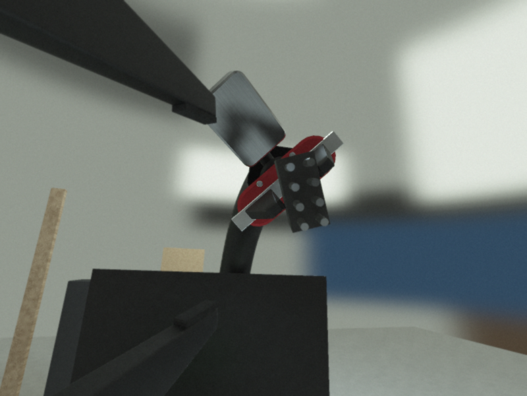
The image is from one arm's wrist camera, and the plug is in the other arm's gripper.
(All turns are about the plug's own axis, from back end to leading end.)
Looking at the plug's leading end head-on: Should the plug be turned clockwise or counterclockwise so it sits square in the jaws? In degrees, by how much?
27° counterclockwise
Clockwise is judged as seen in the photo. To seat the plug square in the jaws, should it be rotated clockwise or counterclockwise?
counterclockwise
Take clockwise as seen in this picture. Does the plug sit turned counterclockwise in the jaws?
no
